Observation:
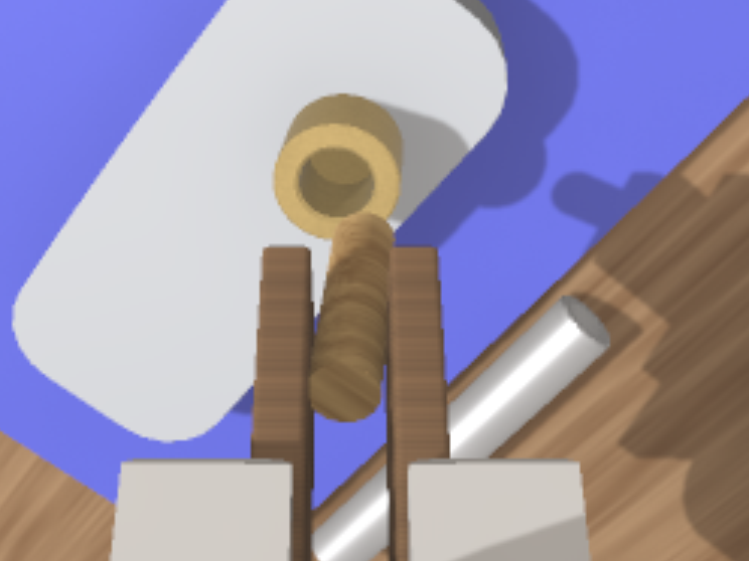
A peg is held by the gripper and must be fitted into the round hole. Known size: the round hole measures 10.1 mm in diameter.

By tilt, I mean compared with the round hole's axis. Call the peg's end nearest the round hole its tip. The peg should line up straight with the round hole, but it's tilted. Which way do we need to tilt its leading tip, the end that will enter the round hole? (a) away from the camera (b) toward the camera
a
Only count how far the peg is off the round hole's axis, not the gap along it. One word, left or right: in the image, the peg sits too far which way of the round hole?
right
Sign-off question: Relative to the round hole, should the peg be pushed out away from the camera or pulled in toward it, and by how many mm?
In toward the camera, 1.8 mm
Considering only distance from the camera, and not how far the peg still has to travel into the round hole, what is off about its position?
It is too far from the camera
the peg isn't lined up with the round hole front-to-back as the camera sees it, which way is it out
back, away from the camera
